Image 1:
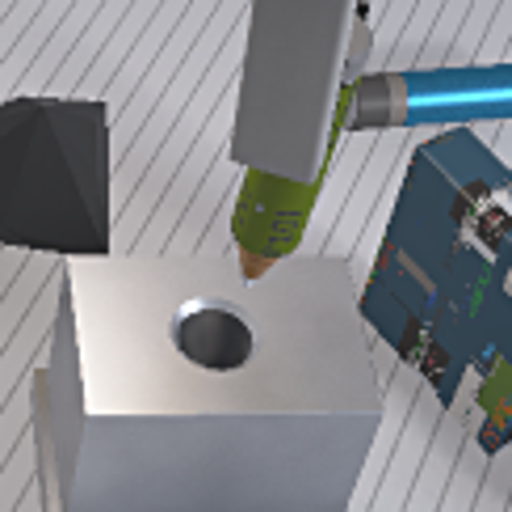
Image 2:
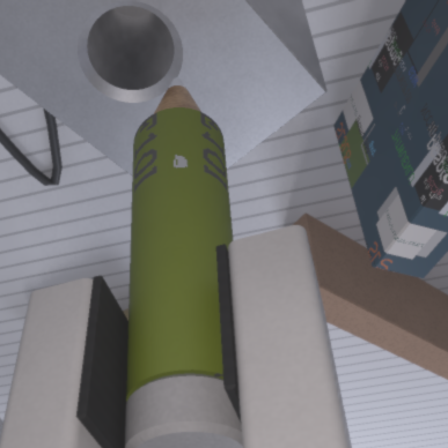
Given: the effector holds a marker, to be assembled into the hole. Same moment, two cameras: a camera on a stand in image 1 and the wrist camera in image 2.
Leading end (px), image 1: (246, 284)
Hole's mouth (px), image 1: (215, 333)
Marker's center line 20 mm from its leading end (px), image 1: (264, 234)
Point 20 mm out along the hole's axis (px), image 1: (229, 283)
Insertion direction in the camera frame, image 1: [-0.11, 0.64, 0.76]
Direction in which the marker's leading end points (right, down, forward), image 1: [-0.14, 0.61, 0.78]
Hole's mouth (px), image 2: (130, 54)
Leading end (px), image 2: (176, 81)
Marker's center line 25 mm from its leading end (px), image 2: (179, 157)
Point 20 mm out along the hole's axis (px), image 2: (128, 106)
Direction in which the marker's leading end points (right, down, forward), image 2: [-0.03, -0.83, 0.56]
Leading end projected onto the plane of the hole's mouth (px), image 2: (175, 55)
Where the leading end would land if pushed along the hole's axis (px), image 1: (239, 311)
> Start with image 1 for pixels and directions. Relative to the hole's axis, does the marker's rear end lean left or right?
Right
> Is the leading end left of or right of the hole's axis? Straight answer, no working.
Right
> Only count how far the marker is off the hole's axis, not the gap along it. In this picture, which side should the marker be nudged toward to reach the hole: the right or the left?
It should be nudged toward the left.
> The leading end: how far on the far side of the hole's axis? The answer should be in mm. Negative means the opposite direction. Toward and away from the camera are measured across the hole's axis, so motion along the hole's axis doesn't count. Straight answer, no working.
+9.3
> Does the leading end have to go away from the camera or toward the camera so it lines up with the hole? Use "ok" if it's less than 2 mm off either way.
Toward
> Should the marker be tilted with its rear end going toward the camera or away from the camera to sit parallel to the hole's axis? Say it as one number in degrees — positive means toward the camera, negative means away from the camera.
-1
